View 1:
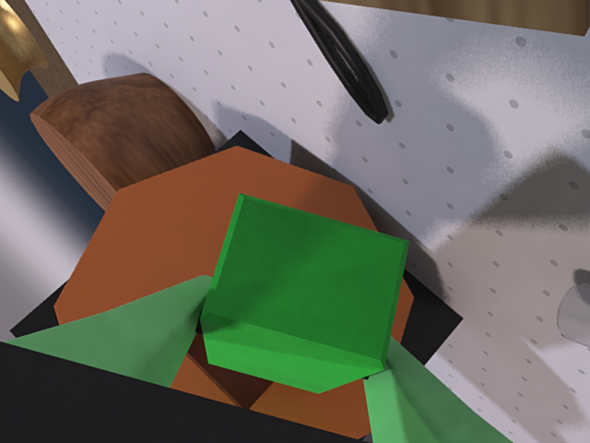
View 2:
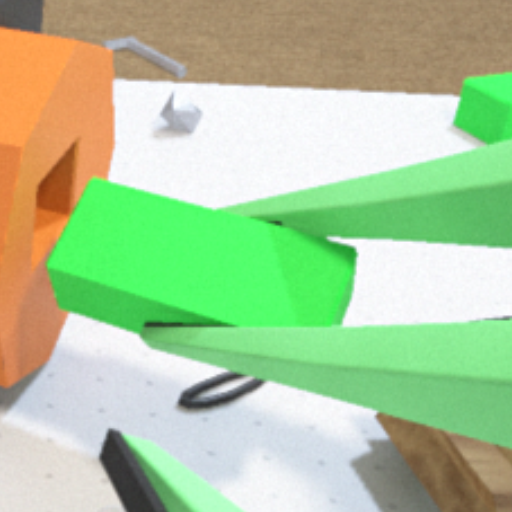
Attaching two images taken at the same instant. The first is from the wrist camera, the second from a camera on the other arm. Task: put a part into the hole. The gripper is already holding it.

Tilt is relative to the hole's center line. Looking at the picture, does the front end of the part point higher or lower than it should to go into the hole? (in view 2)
higher

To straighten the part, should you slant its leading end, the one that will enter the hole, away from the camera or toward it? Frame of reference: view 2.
toward

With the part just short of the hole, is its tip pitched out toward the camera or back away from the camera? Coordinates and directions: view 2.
Back away from the camera

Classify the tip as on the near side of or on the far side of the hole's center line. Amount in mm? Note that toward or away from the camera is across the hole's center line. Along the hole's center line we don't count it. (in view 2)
near side, 6 mm

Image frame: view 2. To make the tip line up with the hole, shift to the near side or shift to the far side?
far side

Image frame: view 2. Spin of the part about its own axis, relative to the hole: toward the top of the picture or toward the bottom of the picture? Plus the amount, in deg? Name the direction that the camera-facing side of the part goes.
down, 29°

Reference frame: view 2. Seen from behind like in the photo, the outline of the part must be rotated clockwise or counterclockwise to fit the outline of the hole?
clockwise
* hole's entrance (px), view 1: (236, 335)
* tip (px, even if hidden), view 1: (274, 338)
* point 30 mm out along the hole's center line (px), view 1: (230, 310)
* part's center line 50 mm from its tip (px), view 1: (293, 305)
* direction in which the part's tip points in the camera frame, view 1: [-0.11, 0.32, 0.94]
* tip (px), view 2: (72, 242)
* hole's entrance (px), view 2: (56, 202)
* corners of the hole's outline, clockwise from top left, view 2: (78, 138), (71, 216), (32, 269), (38, 187)
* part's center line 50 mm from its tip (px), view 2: (238, 291)
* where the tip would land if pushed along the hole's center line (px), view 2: (42, 235)
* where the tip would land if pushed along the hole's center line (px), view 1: (274, 344)

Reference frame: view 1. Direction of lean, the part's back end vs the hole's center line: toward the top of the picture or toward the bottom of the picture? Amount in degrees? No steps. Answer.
down, 4°
